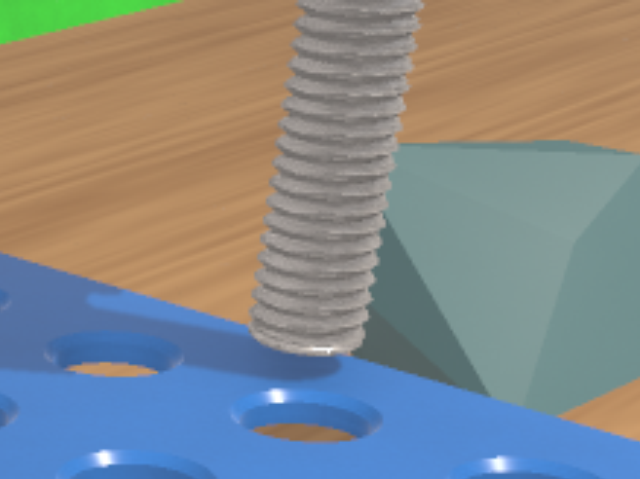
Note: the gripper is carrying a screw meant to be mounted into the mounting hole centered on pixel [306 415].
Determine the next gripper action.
Tilt the screw's tail end 3° to the left, pivoting on its tip. Shift the screw 1 mm to the right and 20 mm toward the viewer. Then slide it straight in.
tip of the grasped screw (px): [304, 337]
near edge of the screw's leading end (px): [302, 355]
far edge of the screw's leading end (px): [306, 320]
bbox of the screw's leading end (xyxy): [250, 319, 358, 356]
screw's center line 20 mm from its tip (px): [328, 192]
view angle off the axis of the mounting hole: 70°
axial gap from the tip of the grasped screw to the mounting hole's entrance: 4 mm
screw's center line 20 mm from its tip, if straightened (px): [319, 191]
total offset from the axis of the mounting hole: 20 mm
